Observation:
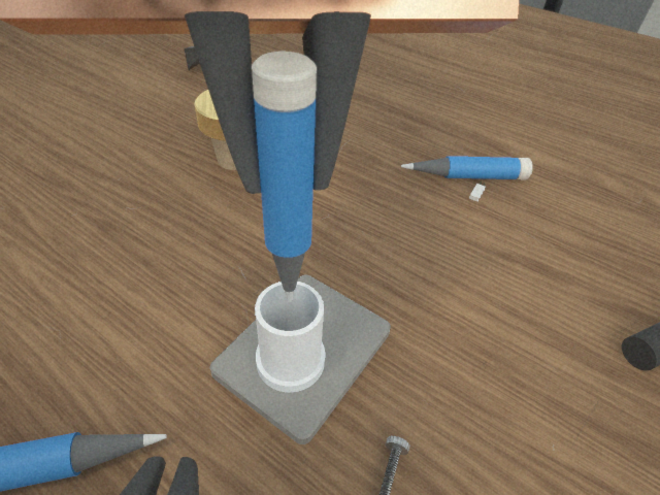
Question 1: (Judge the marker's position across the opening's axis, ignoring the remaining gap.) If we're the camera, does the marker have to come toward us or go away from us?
away from us

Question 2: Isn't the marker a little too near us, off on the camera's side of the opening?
Yes

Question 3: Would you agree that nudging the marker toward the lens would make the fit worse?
Yes
